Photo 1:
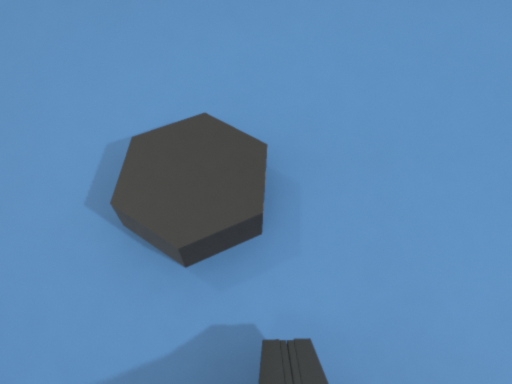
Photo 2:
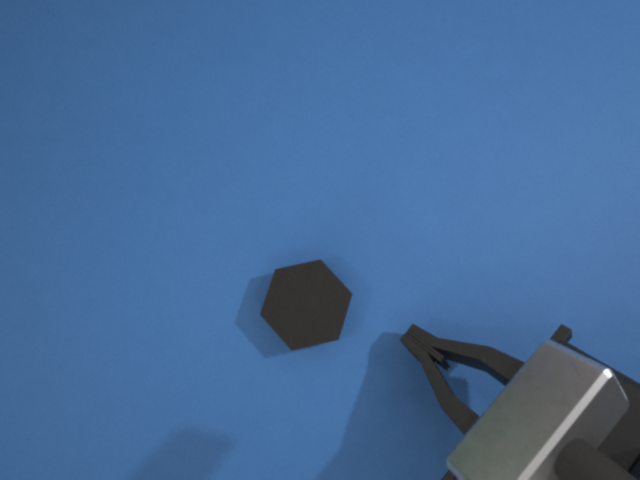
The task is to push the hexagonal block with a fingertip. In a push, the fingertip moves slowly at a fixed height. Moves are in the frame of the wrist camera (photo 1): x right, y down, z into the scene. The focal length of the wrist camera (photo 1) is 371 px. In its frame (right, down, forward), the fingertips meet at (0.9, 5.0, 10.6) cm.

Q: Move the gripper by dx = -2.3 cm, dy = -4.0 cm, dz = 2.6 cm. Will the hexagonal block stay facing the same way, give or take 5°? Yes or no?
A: Yes
